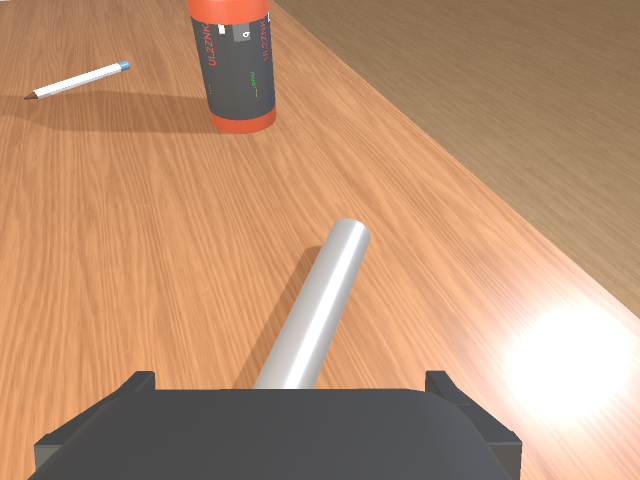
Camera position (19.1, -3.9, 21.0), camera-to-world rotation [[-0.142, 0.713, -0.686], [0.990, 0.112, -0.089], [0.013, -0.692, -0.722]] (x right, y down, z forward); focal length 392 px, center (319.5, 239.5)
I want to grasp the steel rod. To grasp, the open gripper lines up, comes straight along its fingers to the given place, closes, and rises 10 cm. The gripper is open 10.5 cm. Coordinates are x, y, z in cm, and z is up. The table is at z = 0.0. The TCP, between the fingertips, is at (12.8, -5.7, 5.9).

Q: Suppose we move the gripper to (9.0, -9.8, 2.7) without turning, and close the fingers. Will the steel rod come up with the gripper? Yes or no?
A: No
